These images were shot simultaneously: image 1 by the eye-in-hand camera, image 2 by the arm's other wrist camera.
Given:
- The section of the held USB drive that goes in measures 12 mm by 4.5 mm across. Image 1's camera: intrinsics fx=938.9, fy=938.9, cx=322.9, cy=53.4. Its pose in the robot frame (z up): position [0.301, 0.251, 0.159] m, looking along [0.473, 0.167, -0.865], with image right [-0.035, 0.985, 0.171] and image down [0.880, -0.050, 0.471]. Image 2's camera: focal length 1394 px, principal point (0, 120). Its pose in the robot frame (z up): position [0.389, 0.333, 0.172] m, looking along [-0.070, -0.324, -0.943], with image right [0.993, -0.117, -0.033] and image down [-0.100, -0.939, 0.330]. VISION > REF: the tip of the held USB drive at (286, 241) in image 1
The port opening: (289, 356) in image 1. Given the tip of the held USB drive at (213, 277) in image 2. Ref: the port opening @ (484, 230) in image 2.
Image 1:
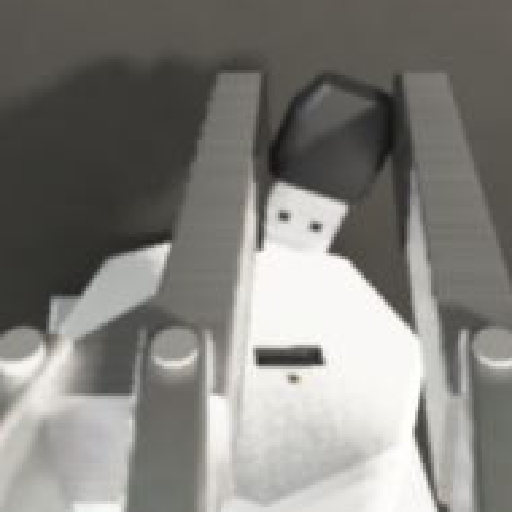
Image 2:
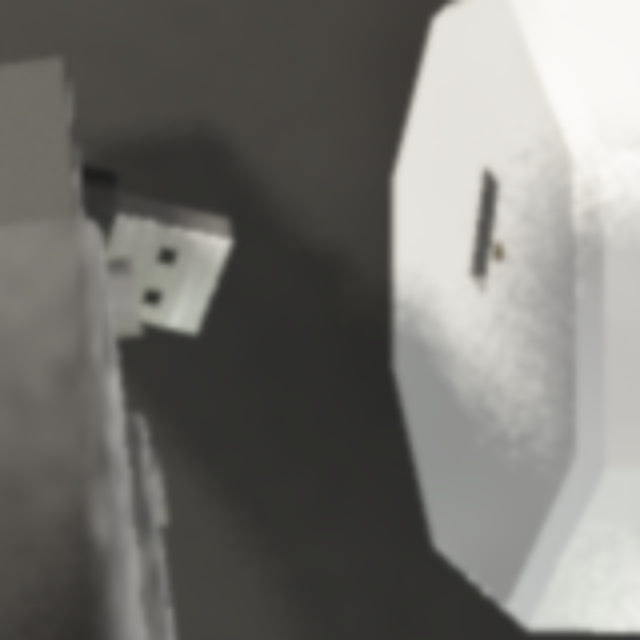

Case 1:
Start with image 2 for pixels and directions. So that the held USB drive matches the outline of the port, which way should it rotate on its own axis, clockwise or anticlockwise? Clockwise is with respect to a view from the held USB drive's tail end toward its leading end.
anticlockwise

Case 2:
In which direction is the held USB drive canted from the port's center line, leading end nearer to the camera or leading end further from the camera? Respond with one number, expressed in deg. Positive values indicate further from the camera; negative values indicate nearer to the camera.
5.2

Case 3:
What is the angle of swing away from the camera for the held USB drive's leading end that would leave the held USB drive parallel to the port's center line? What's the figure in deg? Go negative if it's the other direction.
-5.2

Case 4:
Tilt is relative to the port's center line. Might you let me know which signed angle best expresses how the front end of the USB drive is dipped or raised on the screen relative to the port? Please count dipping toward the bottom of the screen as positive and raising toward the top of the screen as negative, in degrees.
+12.5°

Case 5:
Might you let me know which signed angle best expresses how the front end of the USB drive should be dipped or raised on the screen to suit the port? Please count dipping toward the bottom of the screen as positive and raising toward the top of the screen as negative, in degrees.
-12.5°
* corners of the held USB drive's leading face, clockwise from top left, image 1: (252, 221), (321, 244), (321, 261), (251, 238)
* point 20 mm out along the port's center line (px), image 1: (306, 268)
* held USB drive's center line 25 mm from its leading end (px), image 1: (347, 113)
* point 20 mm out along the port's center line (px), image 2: (288, 227)
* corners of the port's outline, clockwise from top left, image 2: (484, 164), (499, 182), (484, 297), (469, 275)
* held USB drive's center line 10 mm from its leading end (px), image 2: (118, 254)
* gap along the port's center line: 0.028 m
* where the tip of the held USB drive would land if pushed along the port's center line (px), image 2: (485, 282)
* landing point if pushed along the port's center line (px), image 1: (264, 367)

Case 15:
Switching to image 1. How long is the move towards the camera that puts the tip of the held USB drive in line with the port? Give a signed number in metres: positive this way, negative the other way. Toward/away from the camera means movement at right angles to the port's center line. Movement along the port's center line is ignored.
-0.004

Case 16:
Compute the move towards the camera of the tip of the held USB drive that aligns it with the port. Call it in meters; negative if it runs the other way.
-0.004

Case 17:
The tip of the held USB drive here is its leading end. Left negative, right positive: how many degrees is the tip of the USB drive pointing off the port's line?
-12.9°

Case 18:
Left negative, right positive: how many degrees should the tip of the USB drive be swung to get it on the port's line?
12.9°
